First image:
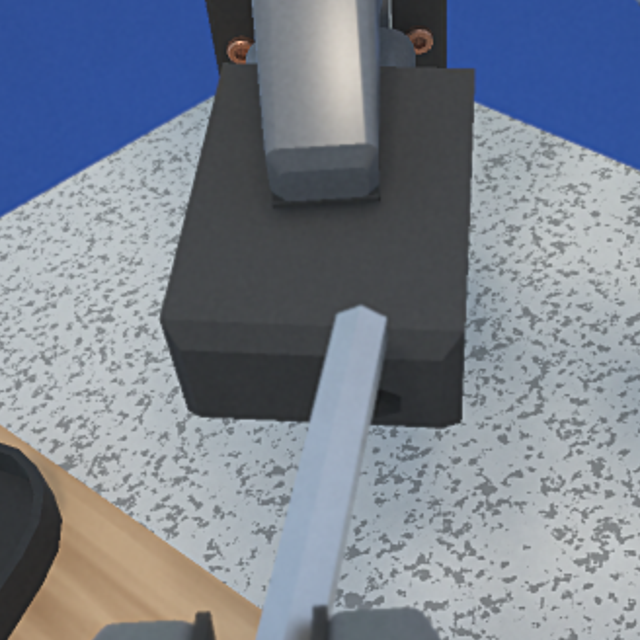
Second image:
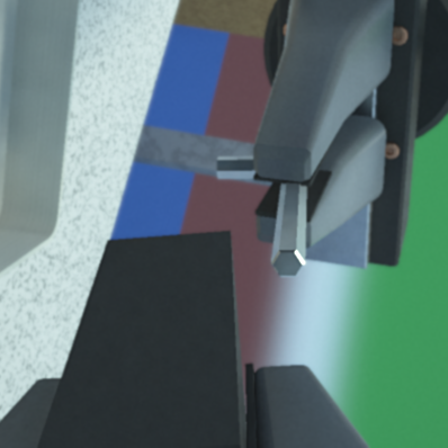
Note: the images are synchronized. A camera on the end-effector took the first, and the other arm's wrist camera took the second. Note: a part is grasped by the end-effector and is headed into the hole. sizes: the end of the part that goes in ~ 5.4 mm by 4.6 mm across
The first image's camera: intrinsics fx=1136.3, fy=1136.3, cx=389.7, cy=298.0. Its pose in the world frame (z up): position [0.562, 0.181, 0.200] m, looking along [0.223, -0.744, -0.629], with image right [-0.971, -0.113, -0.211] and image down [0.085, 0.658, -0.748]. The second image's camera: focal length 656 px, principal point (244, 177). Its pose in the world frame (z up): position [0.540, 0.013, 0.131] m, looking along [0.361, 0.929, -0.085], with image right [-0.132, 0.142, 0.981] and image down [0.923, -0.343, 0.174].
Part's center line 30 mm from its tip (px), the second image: (292, 198)
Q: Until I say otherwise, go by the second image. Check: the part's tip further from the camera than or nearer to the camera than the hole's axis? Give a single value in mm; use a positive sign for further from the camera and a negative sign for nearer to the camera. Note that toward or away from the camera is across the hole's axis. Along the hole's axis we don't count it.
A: -0.8
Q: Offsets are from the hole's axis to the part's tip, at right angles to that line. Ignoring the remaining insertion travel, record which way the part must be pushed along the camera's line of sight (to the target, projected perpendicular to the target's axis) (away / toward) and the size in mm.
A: Away, 0.8 mm
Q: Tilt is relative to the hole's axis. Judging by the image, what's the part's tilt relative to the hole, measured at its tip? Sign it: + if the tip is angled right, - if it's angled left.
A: -8°
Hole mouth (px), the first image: (376, 402)
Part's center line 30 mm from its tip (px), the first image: (299, 606)
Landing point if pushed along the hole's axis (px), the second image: (290, 276)
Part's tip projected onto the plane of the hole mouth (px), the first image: (366, 293)
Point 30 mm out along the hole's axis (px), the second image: (175, 203)
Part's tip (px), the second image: (287, 264)
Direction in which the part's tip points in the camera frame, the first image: [0.14, -0.69, 0.71]
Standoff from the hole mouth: 3.6 mm
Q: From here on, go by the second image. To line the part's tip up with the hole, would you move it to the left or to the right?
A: Left
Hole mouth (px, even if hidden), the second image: (164, 284)
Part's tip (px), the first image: (363, 323)
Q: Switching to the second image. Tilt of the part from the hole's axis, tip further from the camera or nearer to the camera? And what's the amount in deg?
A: Nearer, 3 degrees
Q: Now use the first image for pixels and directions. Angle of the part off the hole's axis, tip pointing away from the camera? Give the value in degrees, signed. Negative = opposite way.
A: 7
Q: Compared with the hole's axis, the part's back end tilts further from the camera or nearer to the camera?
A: Nearer
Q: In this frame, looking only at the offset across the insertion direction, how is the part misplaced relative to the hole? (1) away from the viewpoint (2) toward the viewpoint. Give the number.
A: 2
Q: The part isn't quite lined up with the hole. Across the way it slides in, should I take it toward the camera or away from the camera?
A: away
